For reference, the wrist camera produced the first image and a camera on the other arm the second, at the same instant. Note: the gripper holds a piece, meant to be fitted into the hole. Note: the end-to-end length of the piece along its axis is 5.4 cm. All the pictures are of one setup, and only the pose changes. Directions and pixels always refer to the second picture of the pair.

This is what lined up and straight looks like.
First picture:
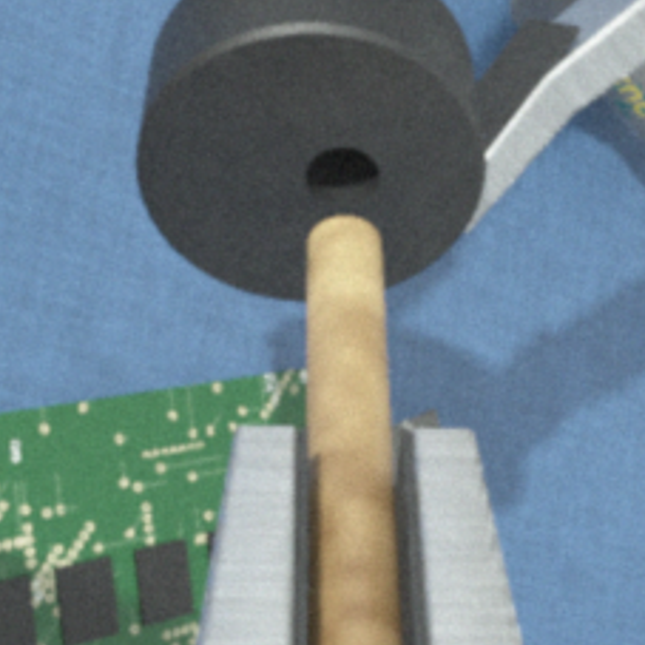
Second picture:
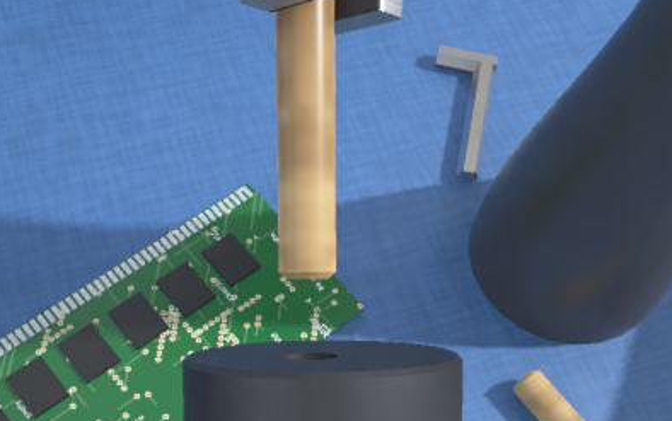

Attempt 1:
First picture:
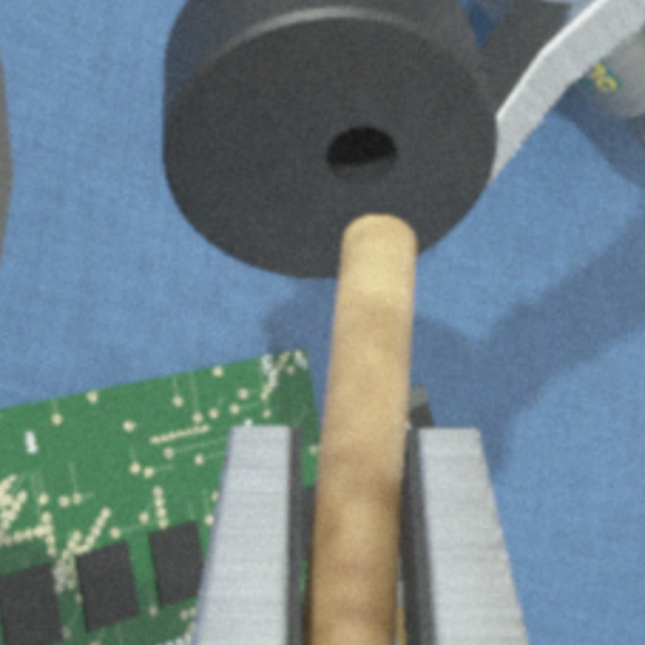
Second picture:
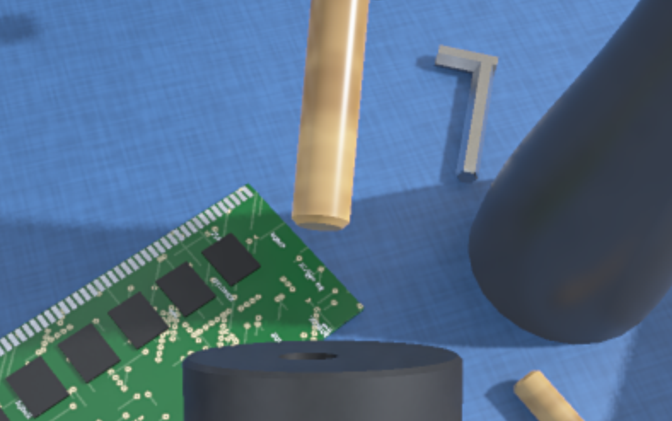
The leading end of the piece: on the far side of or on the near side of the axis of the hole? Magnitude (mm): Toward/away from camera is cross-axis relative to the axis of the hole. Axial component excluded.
Near side, 1.6 mm

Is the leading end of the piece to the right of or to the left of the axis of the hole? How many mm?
Right, 1.7 mm

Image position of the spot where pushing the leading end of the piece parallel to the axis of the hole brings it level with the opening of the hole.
(320, 357)

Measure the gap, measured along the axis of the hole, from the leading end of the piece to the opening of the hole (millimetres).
17.7 mm

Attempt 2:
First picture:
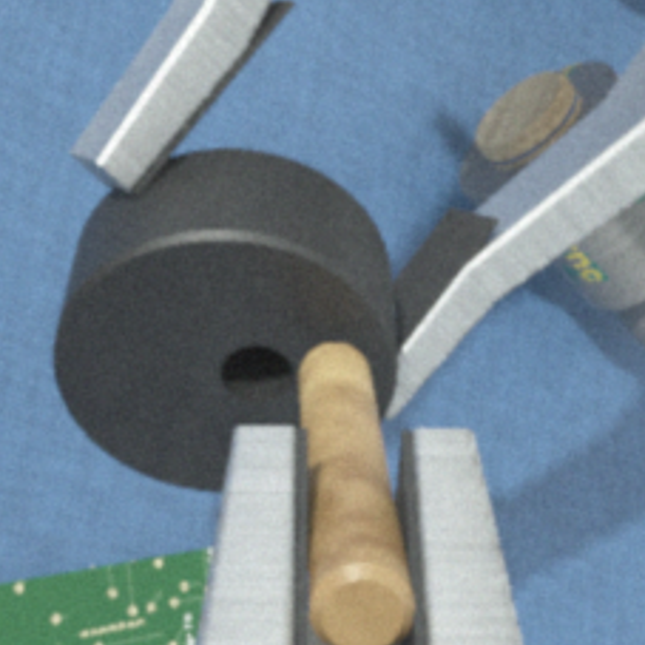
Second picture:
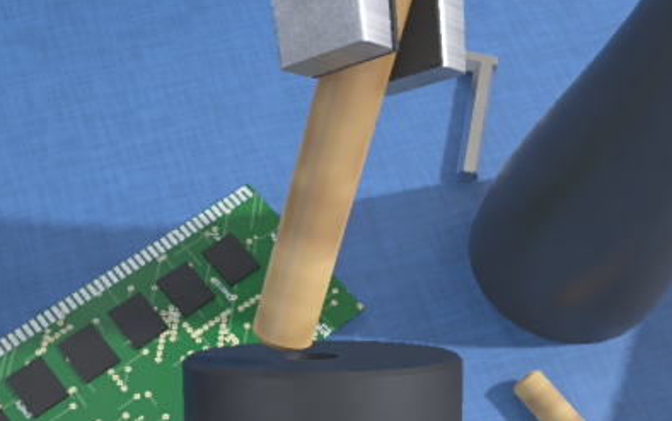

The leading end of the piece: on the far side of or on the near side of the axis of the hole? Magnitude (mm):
Near side, 8.4 mm

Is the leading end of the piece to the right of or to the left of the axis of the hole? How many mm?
Left, 3.7 mm

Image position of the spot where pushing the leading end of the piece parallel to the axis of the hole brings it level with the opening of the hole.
(280, 364)

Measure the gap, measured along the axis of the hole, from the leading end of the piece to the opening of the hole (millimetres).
3.0 mm

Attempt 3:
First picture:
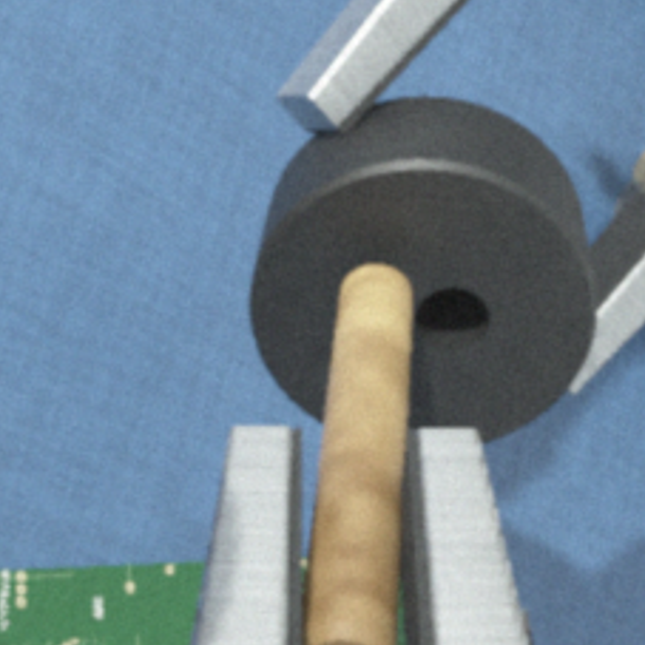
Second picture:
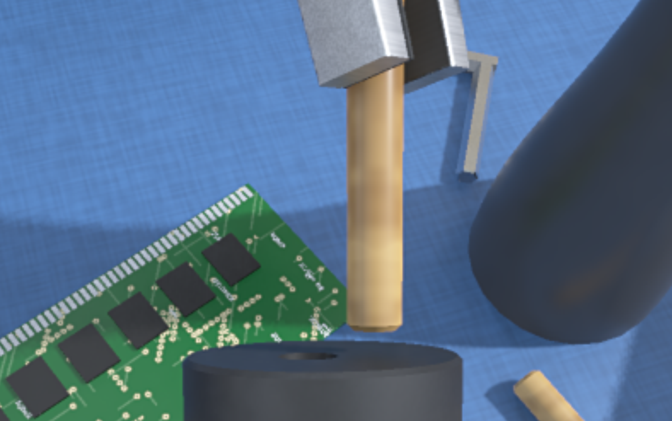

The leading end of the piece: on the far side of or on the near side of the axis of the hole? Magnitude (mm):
Far side, 3.8 mm

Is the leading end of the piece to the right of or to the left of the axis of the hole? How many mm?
Right, 9.3 mm

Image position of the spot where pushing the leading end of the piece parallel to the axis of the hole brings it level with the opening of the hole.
(374, 352)

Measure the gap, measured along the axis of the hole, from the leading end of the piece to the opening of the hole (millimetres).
3.2 mm

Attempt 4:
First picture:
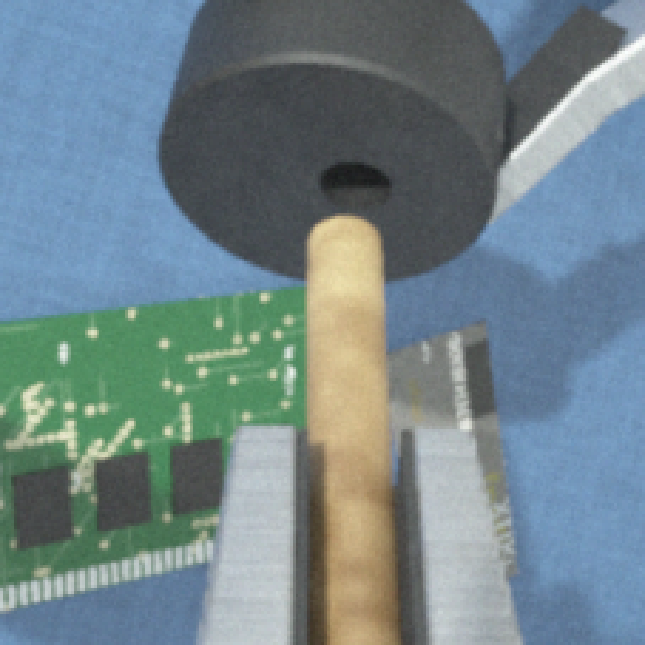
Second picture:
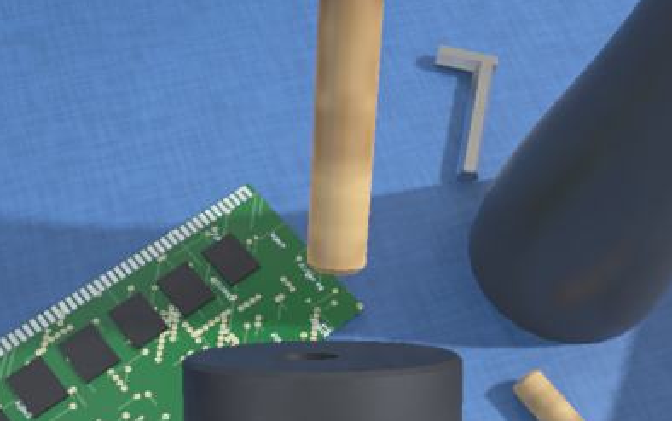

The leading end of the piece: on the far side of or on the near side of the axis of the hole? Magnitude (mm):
Near side, 3.2 mm

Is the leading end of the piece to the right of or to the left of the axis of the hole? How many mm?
Right, 3.8 mm

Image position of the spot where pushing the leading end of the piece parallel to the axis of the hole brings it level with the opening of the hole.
(336, 358)

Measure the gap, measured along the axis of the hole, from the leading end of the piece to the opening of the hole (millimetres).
12.0 mm

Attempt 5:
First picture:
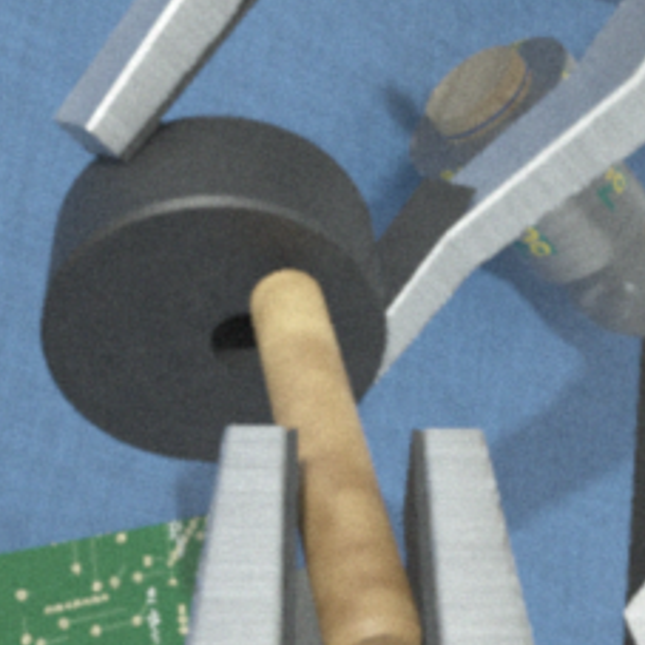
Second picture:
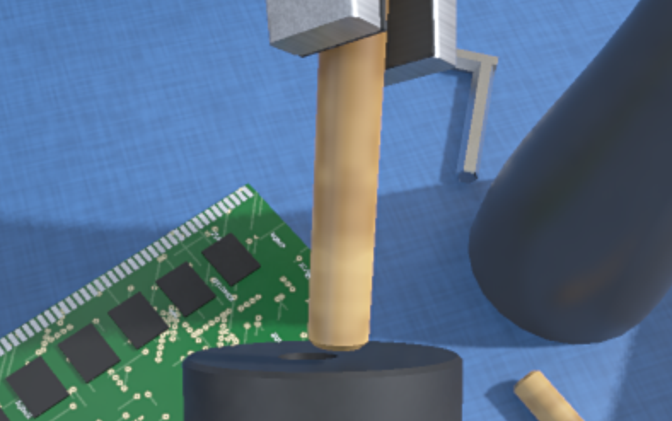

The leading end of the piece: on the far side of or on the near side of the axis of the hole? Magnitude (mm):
Near side, 8.3 mm

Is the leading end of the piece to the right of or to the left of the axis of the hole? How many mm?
Right, 4.0 mm

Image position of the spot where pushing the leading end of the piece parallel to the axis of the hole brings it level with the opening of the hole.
(337, 363)

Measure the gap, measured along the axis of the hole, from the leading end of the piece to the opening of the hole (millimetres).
2.4 mm
